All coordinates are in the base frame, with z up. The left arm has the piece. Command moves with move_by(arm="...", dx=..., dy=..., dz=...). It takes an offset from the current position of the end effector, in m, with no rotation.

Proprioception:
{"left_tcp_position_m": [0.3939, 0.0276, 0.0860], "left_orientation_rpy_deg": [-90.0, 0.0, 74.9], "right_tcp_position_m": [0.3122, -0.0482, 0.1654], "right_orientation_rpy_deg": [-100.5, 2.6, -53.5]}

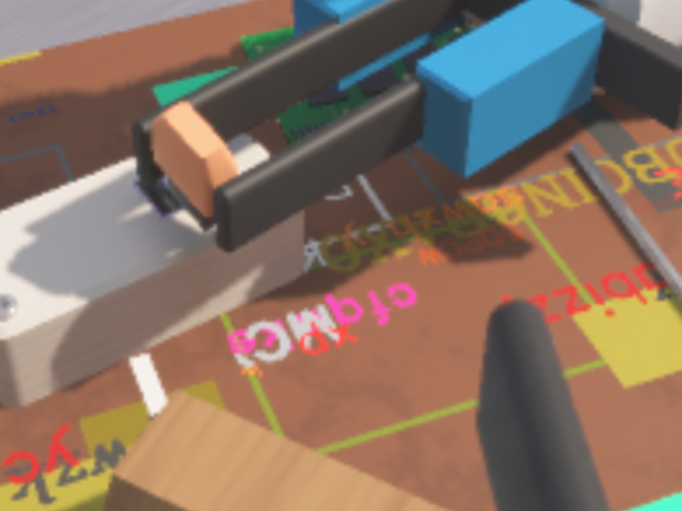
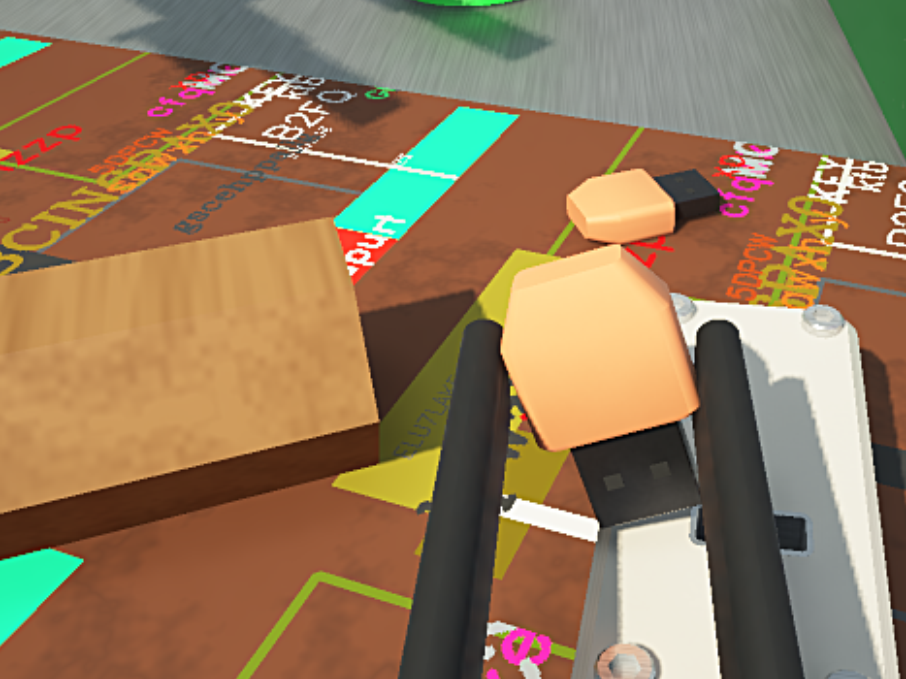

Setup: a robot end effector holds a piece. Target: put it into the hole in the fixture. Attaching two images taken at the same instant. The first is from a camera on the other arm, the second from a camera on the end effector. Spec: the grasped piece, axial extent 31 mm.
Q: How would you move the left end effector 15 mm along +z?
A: move_by(arm="left", dx=0.0000, dy=0.0000, dz=0.0150)
